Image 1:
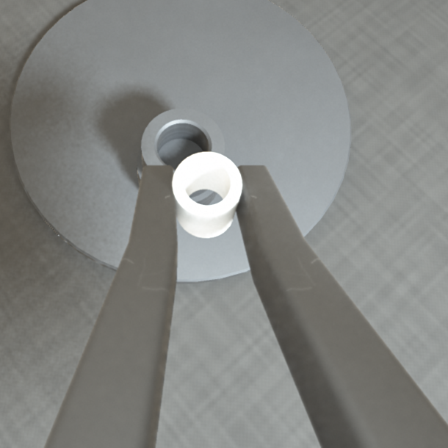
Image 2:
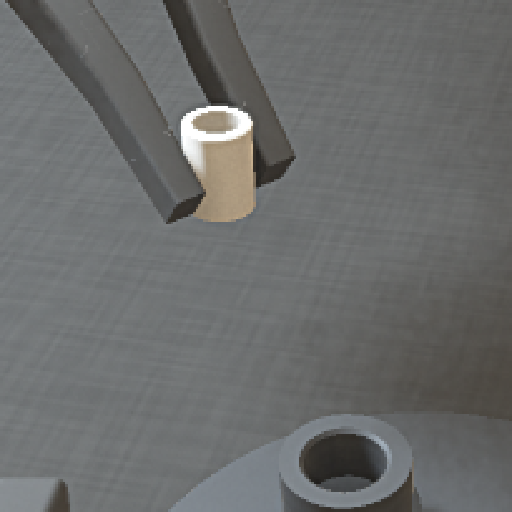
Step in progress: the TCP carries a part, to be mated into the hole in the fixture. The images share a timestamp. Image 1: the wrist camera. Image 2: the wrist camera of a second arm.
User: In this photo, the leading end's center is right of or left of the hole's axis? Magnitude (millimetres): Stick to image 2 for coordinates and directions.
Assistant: 20.8 mm left
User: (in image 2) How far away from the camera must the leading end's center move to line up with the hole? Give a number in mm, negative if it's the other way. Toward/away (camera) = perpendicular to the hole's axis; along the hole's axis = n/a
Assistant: -30.2
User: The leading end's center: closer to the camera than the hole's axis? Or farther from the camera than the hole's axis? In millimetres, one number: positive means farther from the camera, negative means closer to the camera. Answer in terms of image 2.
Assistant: 30.2
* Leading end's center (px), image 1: x=205, y=208
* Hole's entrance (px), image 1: x=182, y=145
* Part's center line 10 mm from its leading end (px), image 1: x=206, y=195
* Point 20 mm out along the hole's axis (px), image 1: x=186, y=117
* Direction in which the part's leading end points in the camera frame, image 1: [0.06, 0.37, 0.93]
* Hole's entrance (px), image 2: x=345, y=459
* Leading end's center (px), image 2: x=221, y=204
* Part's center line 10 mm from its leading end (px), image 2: x=218, y=158
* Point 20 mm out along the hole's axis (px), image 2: x=341, y=386
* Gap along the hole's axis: 44.6 mm
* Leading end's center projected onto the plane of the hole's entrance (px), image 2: x=242, y=374
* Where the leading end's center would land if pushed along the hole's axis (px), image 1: x=192, y=252
